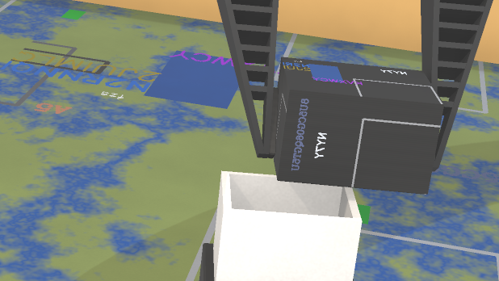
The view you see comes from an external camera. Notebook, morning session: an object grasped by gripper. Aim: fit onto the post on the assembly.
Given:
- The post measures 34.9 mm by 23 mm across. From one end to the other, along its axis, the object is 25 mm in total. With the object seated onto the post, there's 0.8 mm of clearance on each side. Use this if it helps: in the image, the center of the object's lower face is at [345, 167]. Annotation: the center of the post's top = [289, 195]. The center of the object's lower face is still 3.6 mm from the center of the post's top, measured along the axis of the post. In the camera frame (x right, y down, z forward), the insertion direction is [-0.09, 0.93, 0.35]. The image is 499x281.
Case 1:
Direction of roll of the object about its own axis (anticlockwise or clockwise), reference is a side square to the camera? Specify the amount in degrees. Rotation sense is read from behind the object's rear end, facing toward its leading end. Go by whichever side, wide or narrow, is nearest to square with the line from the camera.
Anticlockwise, 11°
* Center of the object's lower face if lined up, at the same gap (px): [290, 182]
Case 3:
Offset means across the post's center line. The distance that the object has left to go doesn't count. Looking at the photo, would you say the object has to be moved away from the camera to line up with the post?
No
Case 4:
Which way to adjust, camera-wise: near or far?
Near.
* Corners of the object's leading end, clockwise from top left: [269, 141], [408, 154], [427, 195], [277, 181]
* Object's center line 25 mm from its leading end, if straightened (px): [358, 80]
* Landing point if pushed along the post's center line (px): [343, 179]
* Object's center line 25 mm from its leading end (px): [359, 79]
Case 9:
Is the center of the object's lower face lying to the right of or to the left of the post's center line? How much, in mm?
Right, 14 mm
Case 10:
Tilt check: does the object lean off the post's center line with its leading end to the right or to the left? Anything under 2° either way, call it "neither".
neither
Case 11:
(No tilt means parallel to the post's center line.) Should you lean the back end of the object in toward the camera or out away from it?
toward
